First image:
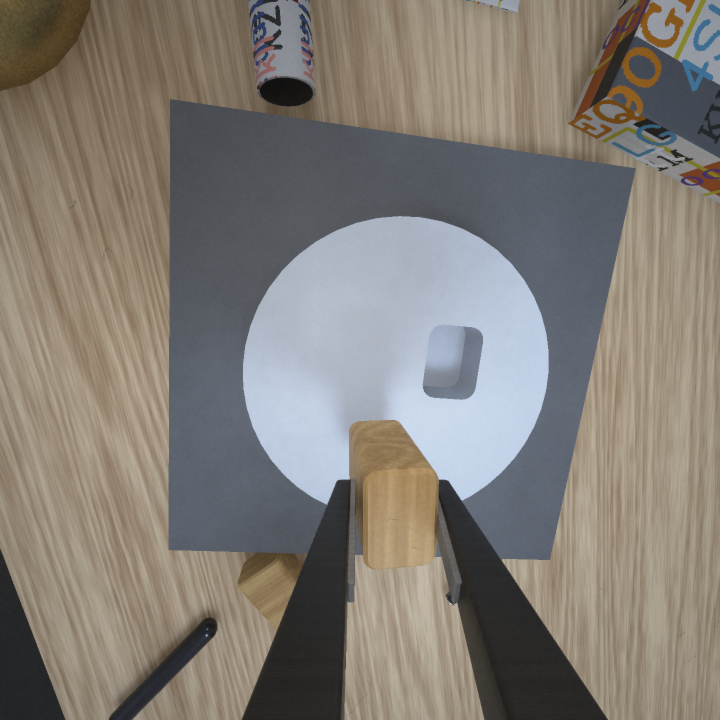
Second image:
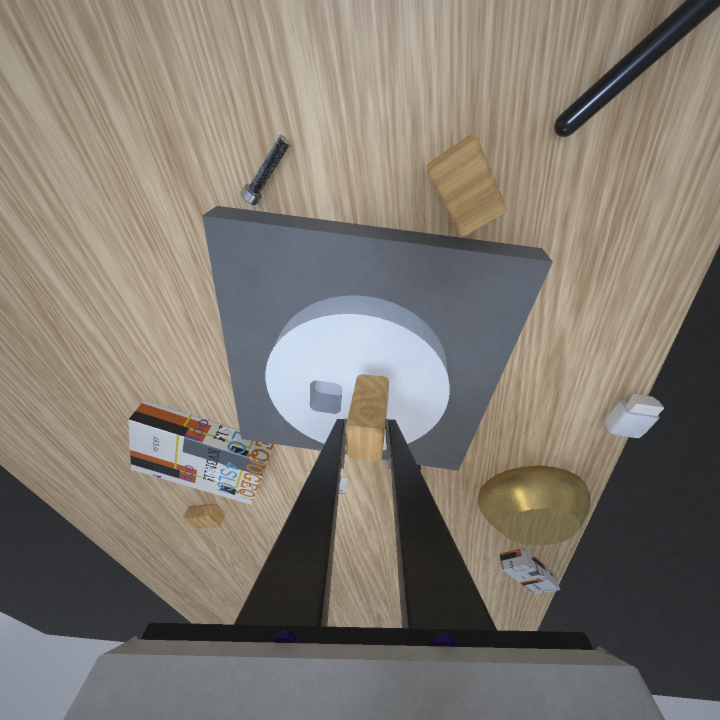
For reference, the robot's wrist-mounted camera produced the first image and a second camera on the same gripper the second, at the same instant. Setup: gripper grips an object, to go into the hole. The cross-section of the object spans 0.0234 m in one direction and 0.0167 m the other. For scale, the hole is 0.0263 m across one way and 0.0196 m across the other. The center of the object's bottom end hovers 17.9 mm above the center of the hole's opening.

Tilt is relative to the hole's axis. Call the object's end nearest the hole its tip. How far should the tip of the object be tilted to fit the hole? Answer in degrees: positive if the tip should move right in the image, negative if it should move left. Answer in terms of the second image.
-2°
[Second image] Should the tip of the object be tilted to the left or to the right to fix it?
The tip should be tilted to the left.
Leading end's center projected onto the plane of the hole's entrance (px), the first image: x=369, y=433
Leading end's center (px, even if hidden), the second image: x=372, y=390
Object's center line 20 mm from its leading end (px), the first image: x=388, y=487
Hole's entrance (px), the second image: x=325, y=397
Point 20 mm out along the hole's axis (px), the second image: x=319, y=422
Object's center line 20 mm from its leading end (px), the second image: x=367, y=420
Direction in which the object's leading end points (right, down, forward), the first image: [-0.12, -0.15, 0.98]
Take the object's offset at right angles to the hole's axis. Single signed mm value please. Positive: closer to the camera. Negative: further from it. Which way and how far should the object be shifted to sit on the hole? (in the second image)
-29.8
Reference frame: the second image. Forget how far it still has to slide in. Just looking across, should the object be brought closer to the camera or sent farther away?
farther away
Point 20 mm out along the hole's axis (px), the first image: x=475, y=376
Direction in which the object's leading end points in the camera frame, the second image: [0.14, -0.64, 0.75]
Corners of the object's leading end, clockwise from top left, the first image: x=351, y=423, x=399, y=421, x=398, y=486, x=352, y=489
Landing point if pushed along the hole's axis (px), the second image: x=375, y=368
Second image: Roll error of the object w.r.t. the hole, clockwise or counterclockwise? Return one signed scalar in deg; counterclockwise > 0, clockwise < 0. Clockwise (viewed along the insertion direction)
6
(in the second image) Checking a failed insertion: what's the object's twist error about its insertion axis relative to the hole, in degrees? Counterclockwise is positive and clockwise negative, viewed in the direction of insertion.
6°
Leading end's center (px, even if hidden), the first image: x=375, y=455
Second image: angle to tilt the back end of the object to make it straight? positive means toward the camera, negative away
+2°
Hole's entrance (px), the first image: x=452, y=363
